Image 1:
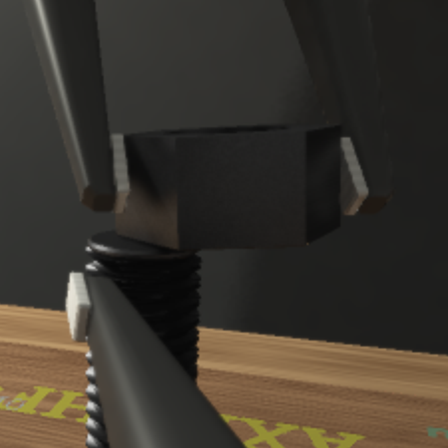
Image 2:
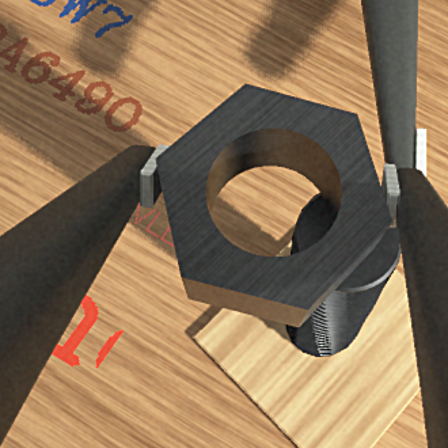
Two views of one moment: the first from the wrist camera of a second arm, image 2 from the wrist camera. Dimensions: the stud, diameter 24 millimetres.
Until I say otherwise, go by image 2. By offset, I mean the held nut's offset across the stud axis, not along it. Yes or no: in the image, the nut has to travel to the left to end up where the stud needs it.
No
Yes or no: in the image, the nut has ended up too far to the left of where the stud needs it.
Yes
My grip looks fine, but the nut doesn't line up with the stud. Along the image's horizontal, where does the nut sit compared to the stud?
To the left of it.
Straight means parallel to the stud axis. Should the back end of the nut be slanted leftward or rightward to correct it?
It should be slanted leftward.
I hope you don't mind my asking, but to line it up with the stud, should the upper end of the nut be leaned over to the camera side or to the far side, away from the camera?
Far side
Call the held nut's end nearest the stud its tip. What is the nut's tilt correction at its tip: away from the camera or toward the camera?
The tip needs 2.5° toward the camera.
